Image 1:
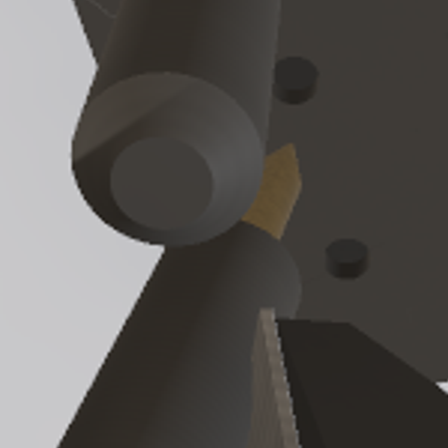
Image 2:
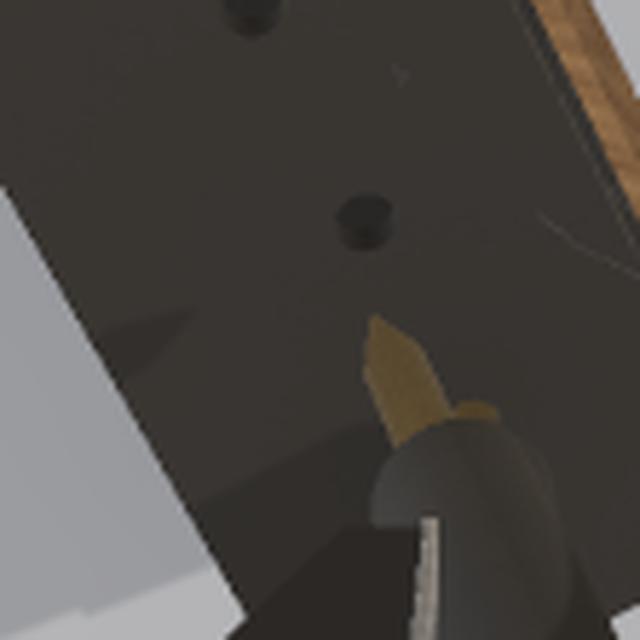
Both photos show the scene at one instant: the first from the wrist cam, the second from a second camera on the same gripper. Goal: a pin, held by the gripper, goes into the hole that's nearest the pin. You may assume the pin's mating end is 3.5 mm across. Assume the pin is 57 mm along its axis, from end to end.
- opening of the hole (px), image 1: (293, 80)
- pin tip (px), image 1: (290, 146)
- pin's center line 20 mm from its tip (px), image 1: (220, 300)
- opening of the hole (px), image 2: (365, 223)
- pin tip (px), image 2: (374, 319)
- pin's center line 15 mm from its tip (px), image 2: (438, 462)
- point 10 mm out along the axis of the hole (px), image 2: (375, 310)
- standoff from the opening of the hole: 11.0 mm
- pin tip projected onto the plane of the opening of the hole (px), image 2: (363, 223)
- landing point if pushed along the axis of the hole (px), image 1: (295, 80)
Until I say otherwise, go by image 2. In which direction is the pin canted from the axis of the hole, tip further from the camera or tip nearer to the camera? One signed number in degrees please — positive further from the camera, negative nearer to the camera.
0
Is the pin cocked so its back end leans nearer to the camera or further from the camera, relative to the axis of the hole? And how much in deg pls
0°
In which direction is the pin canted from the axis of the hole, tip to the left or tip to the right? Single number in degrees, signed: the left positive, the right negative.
9
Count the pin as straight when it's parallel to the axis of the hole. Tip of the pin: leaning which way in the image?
Left
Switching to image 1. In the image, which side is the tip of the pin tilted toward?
Right
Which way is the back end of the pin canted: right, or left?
It's canted left.
